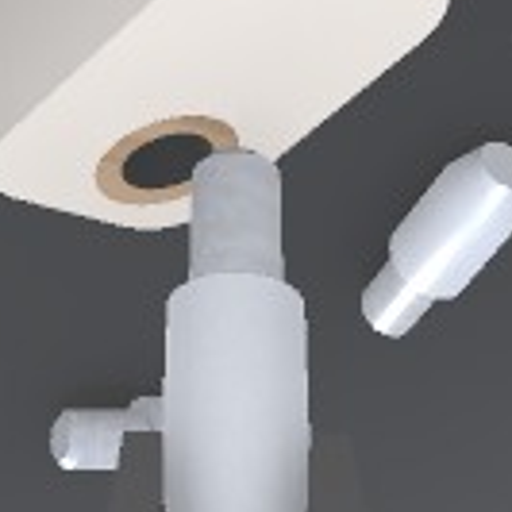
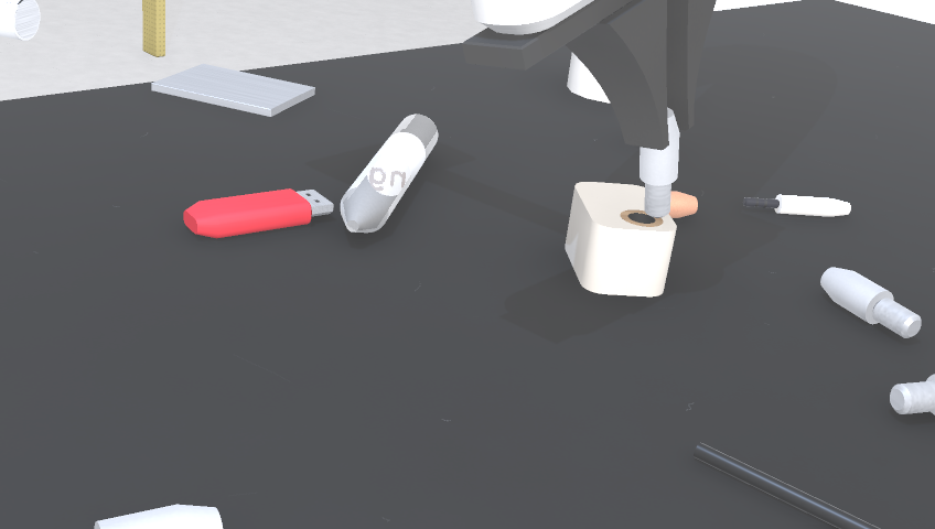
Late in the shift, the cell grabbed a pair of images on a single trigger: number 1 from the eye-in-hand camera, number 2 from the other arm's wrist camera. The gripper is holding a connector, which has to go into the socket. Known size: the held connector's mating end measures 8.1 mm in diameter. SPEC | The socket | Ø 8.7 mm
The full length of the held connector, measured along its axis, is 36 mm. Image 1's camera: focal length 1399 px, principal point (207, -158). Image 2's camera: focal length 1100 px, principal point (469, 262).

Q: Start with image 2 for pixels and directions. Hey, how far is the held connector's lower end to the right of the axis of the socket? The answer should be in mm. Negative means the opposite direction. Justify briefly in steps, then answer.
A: Tip at (657, 212), socket at (641, 218)
Gap along the axis ≈ 0.9 mm
Pushed straight in, it lands at (656, 215)
Its miss has a component of 14.2 px to the right
Scale that way ≈ 3.21 px/mm
Offset = 14.2 / 3.21 = 4.4 mm
So: 4.4
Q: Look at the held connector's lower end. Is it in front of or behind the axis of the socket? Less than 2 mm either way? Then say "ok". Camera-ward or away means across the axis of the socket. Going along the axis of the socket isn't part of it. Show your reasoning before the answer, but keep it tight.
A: Image 2: tip at (657, 212), socket at (641, 218)
Image 1: tip at (236, 165), socket at (167, 161)
Let g be the gap along the axis, d the offset away from image 2's camera, and s the offset to the right in image 2
s ≈ 4.4 mm
In image 2 it looks 2.5 mm out along the axis: 0.94 g + 0.35 d = 2.5
In image 1 it looks 5.9 mm across the axis (right is positive): 0.94 d + 0.34 s = 5.9
Solving: g = 0.9 mm, d = 4.7 mm
So: Behind
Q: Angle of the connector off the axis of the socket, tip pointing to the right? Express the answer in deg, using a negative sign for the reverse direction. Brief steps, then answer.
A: Tip at (657, 212)
20 mm back along its center line: (659, 158)
If it were straight, that would be at (669, 153)
The difference has a component of 8.9 px to the left
At about 3.3 px/mm, that's 8.9 / 3.3 = 2.7 mm
Its back end leans asin(2.7 / 20) = 8° that way, so its tip points to the right
So: 8
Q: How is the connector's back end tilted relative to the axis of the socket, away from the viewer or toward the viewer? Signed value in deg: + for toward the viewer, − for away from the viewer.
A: 14
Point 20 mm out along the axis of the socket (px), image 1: (228, 366)
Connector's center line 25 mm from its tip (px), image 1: (235, 436)
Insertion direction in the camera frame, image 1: [-0.27, -0.68, 0.69]
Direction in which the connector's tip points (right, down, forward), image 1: [0.02, -0.70, 0.72]
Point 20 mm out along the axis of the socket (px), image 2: (653, 158)
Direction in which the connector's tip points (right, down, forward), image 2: [0.08, 0.80, 0.60]
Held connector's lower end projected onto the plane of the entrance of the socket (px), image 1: (233, 156)
